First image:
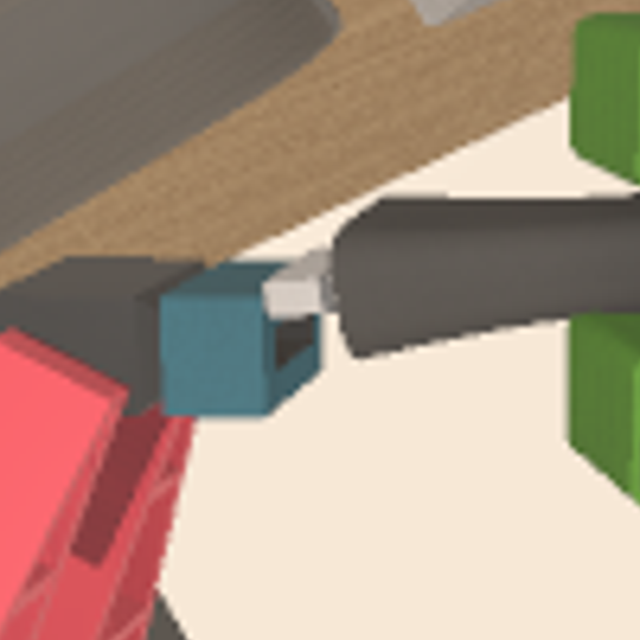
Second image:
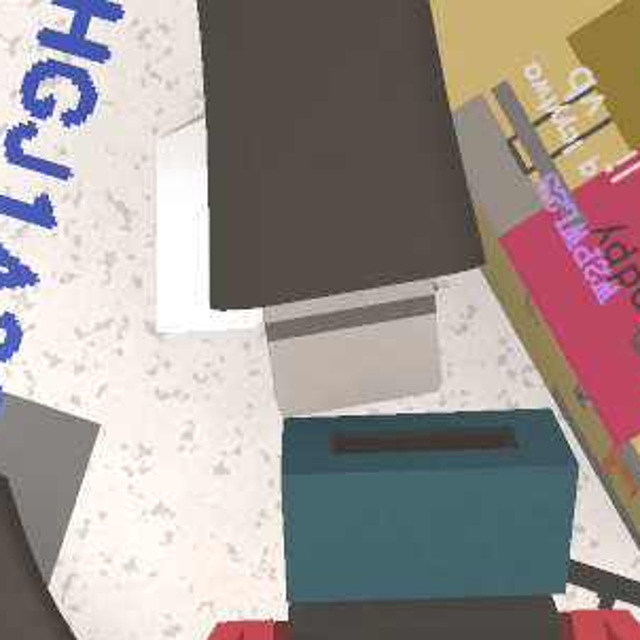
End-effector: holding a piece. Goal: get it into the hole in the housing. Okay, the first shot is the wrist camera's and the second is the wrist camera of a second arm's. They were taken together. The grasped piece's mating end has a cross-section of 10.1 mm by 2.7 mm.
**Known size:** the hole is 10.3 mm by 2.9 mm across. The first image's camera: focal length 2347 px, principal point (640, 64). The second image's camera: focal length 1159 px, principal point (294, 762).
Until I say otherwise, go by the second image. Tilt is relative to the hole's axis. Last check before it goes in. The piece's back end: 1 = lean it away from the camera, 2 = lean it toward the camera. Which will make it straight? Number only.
2

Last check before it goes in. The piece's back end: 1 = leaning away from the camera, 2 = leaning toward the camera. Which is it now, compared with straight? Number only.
1

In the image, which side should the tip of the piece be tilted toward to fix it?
Left

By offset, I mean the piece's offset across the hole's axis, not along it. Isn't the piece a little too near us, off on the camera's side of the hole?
No

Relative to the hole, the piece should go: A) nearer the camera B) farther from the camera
A

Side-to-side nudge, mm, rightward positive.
4 mm

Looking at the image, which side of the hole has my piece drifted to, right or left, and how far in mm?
Left, 4 mm
